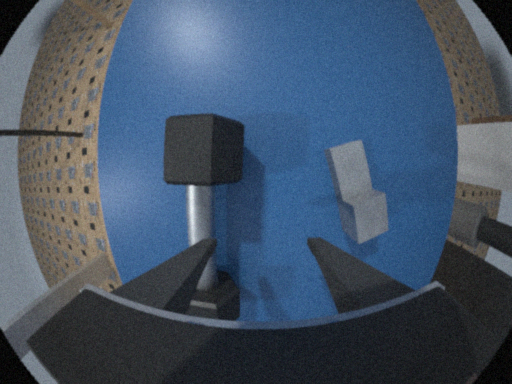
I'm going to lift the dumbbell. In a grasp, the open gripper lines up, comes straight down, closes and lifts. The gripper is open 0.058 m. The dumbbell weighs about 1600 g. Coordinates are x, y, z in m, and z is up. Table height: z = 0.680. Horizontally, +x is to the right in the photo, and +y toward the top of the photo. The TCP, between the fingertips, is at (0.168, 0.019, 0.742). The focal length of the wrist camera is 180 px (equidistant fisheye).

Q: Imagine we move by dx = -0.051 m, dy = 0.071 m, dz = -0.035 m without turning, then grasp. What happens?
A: A finger hits the dumbbell on the way in.
